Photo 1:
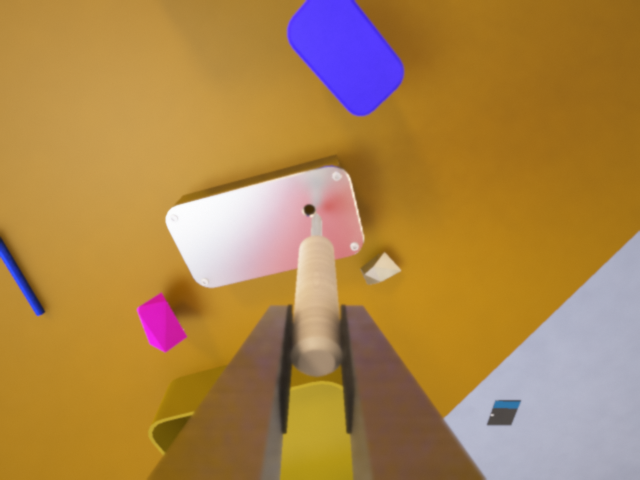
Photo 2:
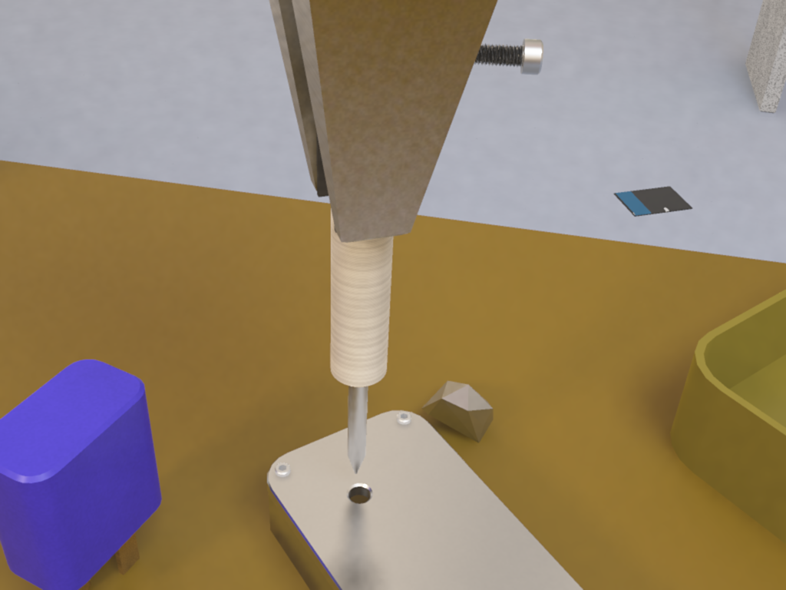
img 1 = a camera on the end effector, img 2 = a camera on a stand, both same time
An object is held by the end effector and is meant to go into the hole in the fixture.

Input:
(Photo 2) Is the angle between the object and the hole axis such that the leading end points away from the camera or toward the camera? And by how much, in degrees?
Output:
0°
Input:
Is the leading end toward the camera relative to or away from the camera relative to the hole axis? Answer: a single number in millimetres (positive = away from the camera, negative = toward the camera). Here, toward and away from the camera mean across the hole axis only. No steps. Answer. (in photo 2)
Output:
3
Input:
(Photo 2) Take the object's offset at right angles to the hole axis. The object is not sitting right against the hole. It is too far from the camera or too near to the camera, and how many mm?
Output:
Too far from the camera, by 3 mm.
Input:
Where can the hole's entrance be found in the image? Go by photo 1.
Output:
(309, 210)
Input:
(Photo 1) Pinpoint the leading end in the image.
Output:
(316, 213)
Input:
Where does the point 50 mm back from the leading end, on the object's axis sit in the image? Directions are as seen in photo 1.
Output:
(316, 271)
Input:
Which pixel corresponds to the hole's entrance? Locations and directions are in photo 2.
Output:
(359, 493)
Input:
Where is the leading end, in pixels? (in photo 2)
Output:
(355, 472)
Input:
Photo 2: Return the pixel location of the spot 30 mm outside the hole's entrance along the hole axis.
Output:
(362, 407)
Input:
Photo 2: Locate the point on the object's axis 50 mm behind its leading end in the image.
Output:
(360, 318)
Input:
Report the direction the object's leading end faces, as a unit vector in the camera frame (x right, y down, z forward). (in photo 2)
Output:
[-0.04, 0.80, 0.60]
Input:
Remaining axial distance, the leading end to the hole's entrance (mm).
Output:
4 mm
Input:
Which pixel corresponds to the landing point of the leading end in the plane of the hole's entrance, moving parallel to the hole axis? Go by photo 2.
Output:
(355, 483)
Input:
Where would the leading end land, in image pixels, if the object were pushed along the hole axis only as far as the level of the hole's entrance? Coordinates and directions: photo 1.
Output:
(316, 210)
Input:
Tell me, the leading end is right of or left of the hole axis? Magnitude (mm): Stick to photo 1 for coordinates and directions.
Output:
right, 3 mm
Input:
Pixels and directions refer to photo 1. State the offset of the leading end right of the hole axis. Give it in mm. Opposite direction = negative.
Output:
3
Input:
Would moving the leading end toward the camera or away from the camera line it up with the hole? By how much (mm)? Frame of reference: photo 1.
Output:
0 mm
